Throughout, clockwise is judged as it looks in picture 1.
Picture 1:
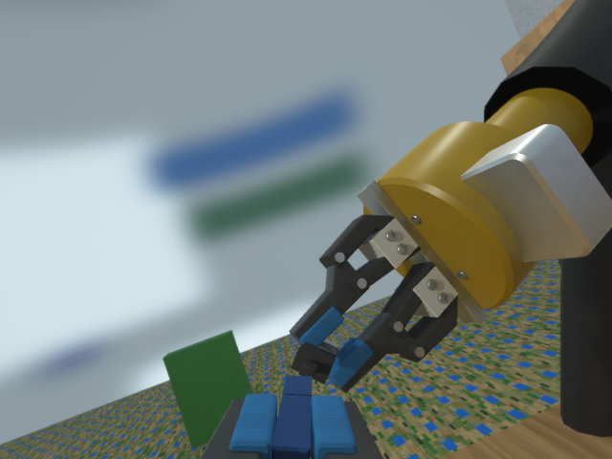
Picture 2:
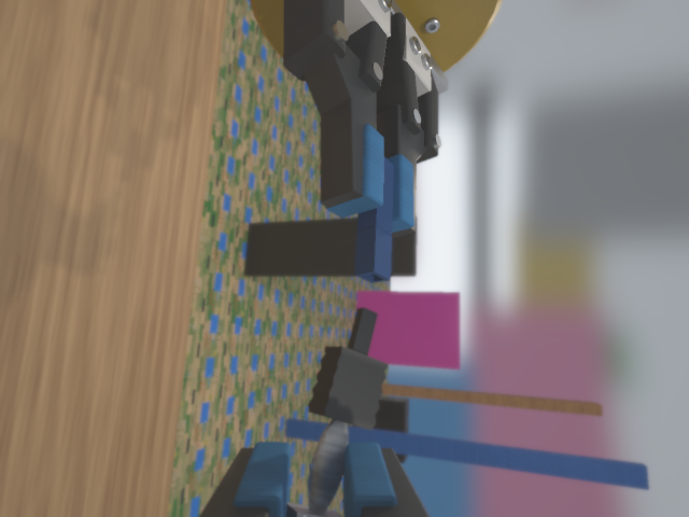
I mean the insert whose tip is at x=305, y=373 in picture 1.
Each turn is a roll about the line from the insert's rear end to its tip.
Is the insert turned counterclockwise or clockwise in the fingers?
Counterclockwise
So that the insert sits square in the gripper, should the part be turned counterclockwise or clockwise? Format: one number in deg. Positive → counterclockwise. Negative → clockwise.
-29
